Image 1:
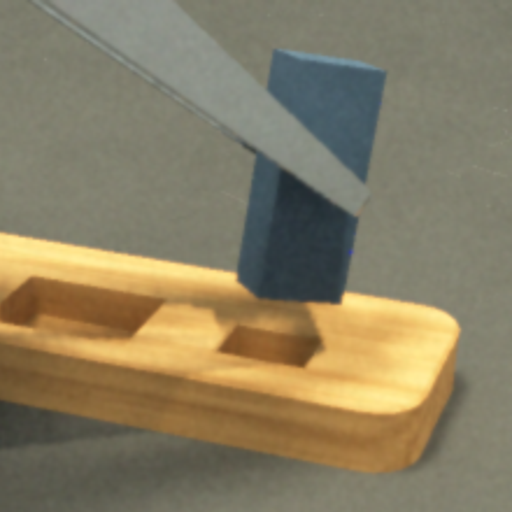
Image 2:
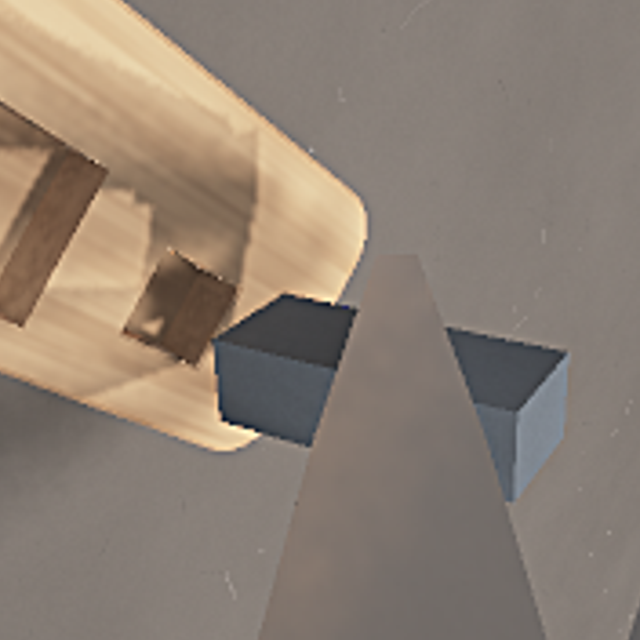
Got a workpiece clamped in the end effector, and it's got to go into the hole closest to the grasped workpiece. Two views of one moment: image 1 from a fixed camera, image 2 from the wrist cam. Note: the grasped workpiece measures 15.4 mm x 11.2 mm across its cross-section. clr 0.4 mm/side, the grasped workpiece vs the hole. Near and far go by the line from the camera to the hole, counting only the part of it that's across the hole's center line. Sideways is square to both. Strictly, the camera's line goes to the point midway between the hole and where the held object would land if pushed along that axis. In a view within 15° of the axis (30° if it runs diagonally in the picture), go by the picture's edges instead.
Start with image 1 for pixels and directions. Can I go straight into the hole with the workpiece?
No. Tilt the workpiece's rear end 8 deg to the left and 12 deg nearer to the camera, pivoting on its leading end. Turn it 39 deg clockwise, as seen from its rear end. Shift the workpiece 3 mm to the left and 2 mm further from the camera. Then guide it straight in.
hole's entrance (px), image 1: (269, 344)
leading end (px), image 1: (288, 292)
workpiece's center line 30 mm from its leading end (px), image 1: (320, 114)
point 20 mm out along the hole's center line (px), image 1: (273, 237)
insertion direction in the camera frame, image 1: [-0.04, 0.82, 0.57]
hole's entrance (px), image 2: (184, 311)
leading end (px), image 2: (252, 355)
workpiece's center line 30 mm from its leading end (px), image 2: (471, 409)
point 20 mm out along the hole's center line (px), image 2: (295, 375)
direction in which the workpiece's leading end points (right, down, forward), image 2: [-0.87, -0.16, 0.46]
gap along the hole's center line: 11 mm
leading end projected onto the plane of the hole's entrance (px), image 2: (196, 322)
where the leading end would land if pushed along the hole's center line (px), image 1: (285, 348)

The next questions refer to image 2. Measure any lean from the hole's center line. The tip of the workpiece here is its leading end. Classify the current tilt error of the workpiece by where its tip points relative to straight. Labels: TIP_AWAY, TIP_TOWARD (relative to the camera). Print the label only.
TIP_TOWARD

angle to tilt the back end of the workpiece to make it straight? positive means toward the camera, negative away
+3°
